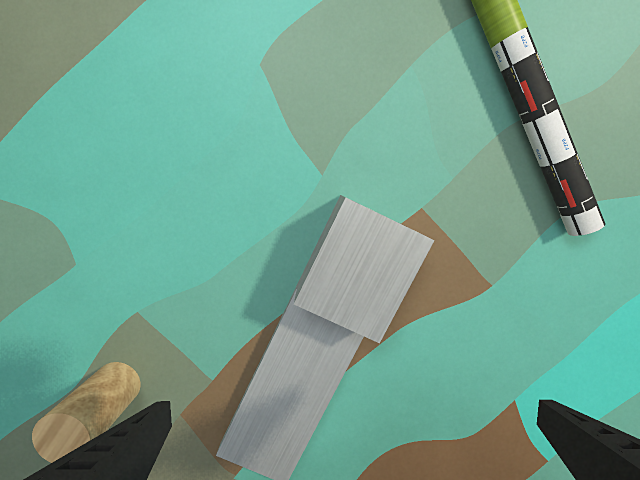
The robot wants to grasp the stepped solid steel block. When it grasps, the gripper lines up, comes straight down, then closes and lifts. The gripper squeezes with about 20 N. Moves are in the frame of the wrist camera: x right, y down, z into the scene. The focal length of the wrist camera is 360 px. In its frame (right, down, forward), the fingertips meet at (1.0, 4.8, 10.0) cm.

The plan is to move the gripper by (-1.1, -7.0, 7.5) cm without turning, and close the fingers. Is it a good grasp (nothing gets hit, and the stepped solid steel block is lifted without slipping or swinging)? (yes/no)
no

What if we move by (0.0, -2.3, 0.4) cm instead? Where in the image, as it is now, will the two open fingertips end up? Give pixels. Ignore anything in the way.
(177, 328) and (528, 326)

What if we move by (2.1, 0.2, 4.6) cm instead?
(271, 363) and (521, 362)
